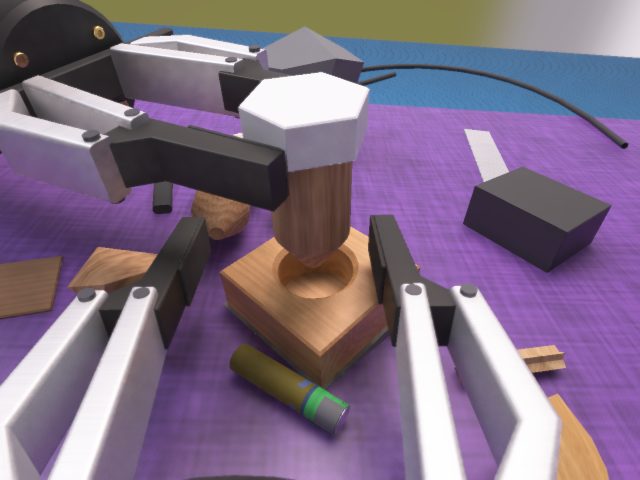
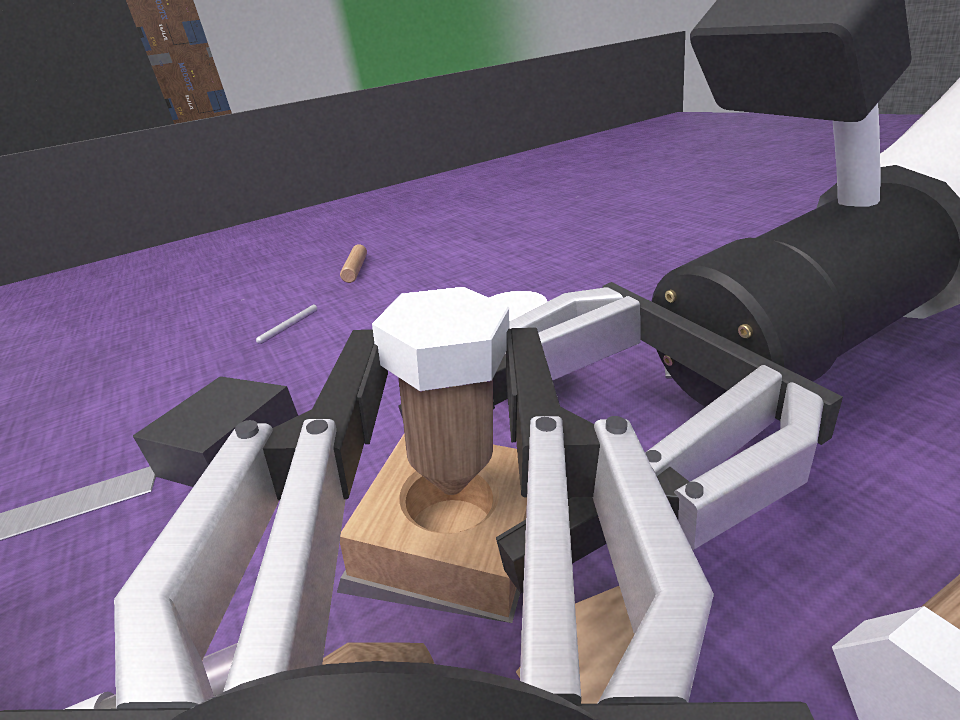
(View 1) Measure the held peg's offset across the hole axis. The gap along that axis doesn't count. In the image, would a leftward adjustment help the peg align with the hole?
No

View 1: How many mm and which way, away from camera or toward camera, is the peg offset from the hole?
0.8 mm toward the camera.

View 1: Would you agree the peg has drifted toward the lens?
Yes

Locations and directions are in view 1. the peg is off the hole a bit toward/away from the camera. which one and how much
toward, 0.8 mm
